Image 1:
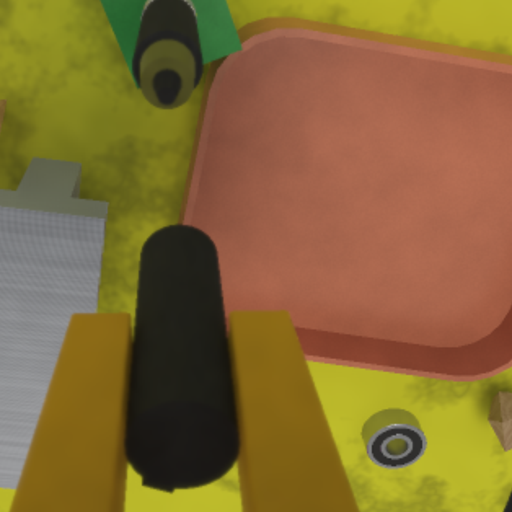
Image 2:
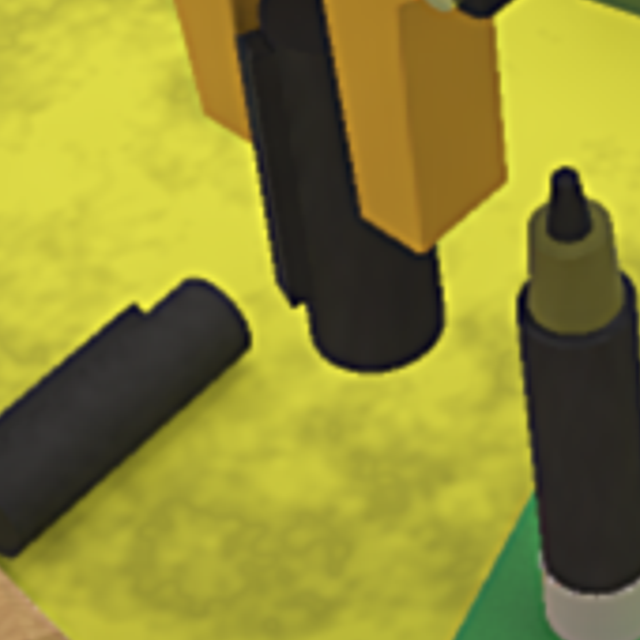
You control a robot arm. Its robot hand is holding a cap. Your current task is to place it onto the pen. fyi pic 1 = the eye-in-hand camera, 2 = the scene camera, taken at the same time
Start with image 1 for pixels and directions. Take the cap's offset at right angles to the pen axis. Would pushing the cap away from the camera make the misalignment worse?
Yes

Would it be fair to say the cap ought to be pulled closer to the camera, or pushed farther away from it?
pulled

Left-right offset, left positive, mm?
-2.0 mm

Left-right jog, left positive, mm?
2.0 mm

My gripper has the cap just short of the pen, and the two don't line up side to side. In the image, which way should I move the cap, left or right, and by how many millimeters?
Left, 2.0 mm
